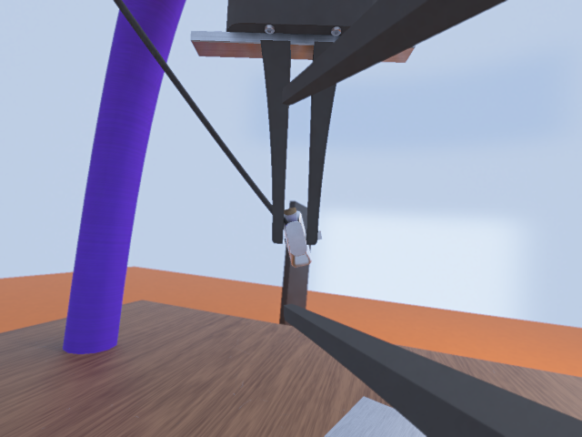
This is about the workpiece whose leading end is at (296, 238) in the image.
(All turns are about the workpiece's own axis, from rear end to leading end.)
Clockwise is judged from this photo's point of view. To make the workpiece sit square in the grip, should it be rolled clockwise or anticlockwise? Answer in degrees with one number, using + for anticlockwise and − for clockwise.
-15

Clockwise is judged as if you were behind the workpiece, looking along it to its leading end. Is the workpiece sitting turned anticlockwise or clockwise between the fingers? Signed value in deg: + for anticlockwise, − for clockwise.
-15

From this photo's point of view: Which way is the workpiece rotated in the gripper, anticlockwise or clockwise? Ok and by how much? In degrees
15° anticlockwise
